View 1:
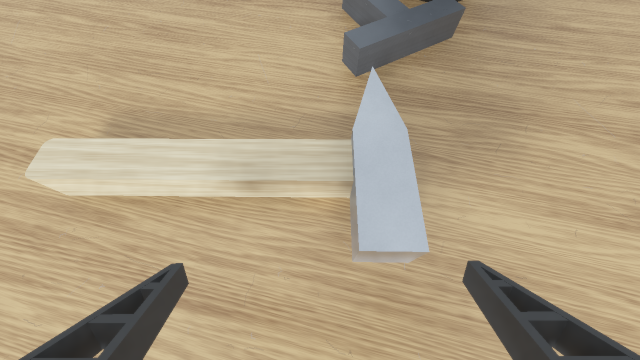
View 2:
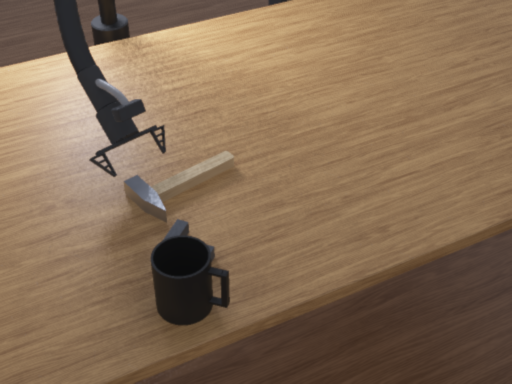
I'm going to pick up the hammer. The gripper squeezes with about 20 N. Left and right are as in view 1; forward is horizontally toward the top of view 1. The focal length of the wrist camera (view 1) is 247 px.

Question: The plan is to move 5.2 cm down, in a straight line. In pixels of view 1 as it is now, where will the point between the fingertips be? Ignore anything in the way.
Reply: [324, 283]

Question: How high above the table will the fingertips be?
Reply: -1.2 cm

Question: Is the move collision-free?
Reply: No

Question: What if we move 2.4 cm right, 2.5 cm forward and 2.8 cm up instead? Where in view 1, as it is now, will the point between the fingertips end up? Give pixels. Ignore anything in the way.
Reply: [401, 173]

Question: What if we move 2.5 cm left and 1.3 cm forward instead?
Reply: [259, 237]
